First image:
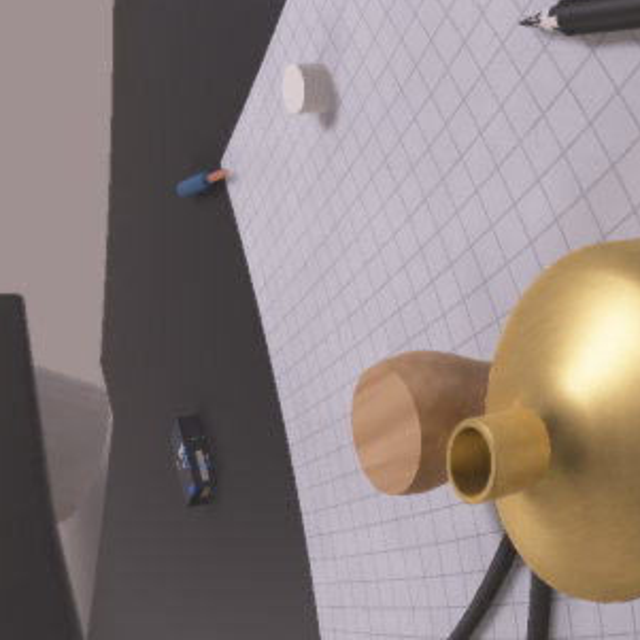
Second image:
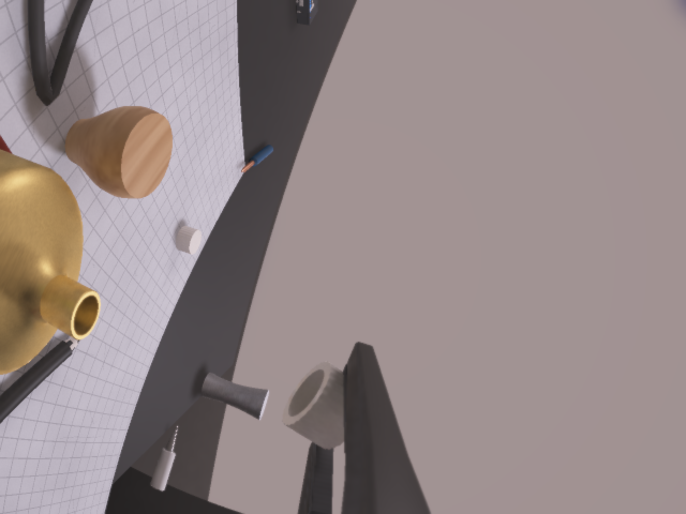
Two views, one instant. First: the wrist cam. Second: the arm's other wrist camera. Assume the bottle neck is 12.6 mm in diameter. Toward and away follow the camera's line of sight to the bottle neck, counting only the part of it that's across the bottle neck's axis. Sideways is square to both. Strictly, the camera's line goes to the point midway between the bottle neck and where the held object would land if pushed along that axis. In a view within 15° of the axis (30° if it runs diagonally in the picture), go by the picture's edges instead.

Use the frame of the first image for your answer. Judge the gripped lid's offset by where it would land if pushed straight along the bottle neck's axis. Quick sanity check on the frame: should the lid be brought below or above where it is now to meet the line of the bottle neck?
Below

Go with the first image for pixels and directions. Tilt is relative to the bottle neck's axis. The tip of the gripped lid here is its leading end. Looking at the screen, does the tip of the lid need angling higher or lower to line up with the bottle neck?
Higher

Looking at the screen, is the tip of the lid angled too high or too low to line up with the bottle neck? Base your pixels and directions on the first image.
Too low

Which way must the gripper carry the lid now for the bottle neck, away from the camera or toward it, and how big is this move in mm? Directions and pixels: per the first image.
Toward the camera, 4.0 mm.

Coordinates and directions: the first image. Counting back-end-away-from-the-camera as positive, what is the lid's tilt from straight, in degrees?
-15 degrees

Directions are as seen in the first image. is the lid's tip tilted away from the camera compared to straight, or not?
yes

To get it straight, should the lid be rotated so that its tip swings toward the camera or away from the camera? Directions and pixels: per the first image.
Toward the camera
